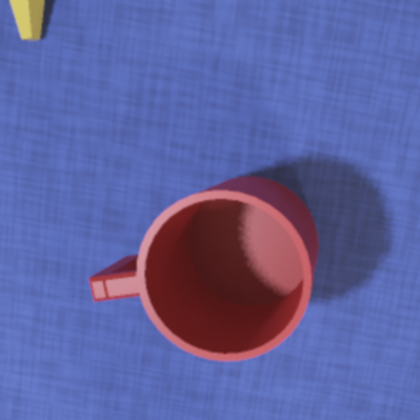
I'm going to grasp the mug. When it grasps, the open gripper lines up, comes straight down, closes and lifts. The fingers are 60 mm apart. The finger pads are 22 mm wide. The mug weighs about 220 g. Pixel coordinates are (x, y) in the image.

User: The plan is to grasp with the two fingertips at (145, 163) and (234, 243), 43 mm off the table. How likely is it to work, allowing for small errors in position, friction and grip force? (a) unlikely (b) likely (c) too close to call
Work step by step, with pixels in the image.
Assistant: Way in: clear.
The fingers overlap it by 45 mm from their tips.
Width at the pads: 6 mm
Once gripped, the pads press on it about 5° from head-on.
Weight: about 220 g
Center of mass: (230, 258), 34 mm horizontally from the middle of where it's gripped
The pads can hold that.
Answer: b
